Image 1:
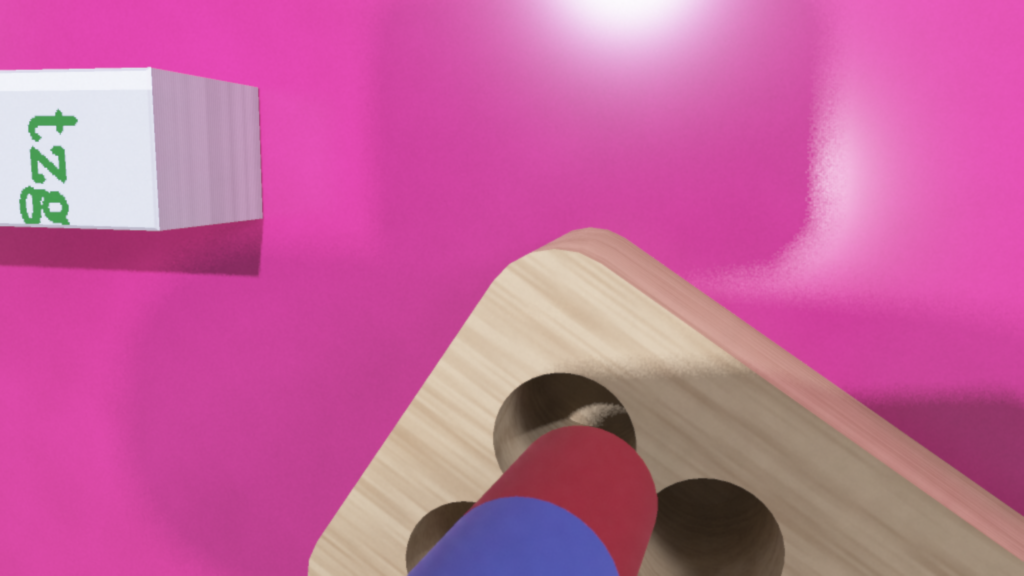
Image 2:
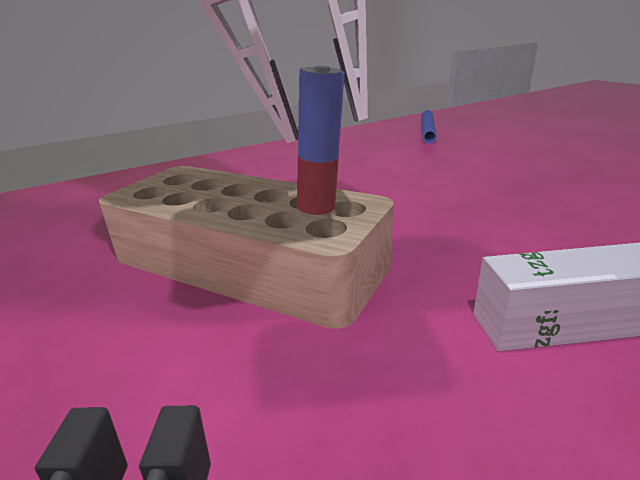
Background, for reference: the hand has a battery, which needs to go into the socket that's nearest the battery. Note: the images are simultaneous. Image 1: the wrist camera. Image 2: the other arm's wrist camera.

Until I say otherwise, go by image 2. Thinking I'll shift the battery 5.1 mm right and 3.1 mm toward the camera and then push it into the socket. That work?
Not yet. Tilt the battery's back end 5 degrees left, pivoting on its leading end. Then make that move, and push it straight in.
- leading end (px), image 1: (583, 496)
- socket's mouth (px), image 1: (563, 443)
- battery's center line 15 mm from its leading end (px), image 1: (558, 538)
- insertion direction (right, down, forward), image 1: [0.22, -0.14, 0.97]
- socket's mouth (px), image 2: (326, 227)
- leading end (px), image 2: (315, 206)
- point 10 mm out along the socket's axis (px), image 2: (325, 211)
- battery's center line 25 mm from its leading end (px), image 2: (317, 162)
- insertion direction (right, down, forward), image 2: [0.04, 0.88, 0.48]
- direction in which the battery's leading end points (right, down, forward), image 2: [-0.05, 0.86, 0.50]
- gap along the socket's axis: 11.7 mm
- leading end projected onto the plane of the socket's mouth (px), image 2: (316, 225)
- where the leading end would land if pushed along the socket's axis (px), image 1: (593, 466)
